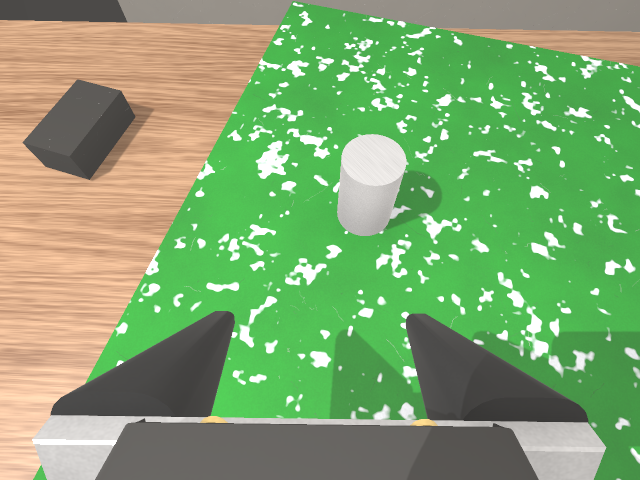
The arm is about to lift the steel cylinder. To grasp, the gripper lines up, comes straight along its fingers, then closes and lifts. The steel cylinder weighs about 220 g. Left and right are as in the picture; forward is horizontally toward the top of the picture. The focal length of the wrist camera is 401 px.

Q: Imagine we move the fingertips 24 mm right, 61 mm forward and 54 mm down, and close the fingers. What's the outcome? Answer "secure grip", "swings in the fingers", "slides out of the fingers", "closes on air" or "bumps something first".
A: closes on air
